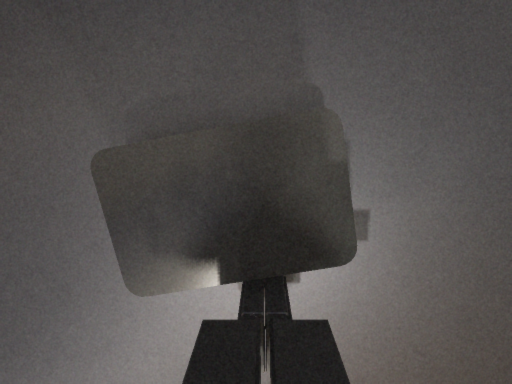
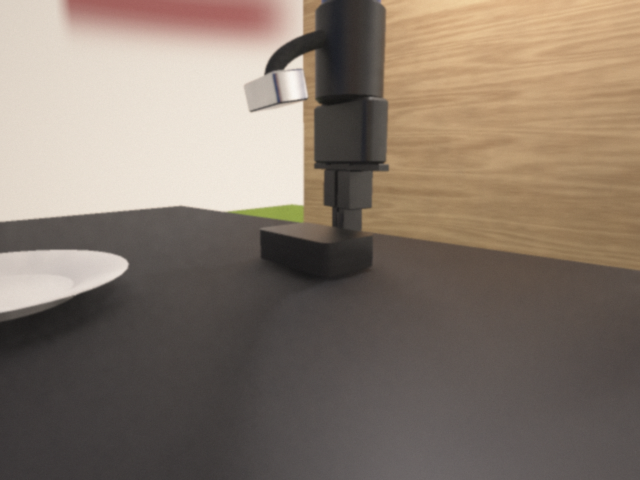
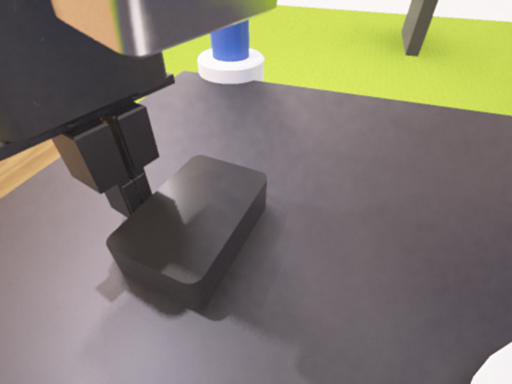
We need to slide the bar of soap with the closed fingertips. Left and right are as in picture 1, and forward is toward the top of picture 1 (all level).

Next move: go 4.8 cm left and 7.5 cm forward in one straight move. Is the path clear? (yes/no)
no
